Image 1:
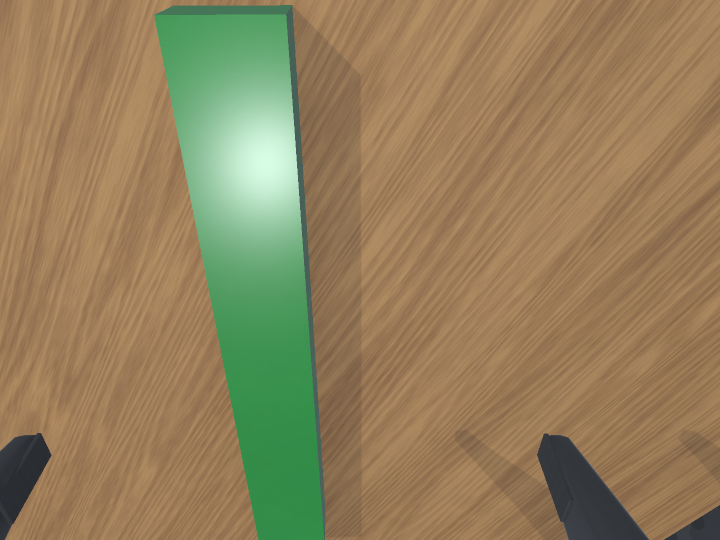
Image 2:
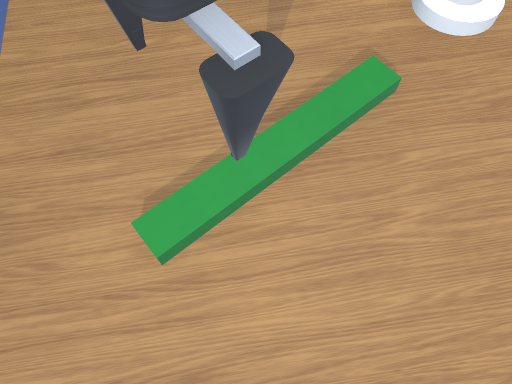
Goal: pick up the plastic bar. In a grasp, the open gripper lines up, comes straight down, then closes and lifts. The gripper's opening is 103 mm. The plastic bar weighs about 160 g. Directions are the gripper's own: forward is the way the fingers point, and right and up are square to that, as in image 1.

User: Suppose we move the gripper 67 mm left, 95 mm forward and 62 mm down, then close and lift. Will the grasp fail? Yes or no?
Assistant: Yes

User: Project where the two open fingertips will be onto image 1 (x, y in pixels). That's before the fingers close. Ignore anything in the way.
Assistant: [39, 351] and [285, 352]

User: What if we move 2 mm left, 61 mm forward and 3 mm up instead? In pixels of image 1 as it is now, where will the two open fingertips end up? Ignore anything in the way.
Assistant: [135, 268] and [476, 271]

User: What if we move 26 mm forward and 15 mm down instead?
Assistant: [112, 399] and [498, 400]

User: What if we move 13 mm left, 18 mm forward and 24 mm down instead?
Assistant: [59, 445] and [453, 445]

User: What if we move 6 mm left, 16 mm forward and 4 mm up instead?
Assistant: [50, 372] and [498, 373]

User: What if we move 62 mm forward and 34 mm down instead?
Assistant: [164, 357] and [465, 359]

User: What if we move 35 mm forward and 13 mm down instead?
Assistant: [122, 369] and [492, 370]
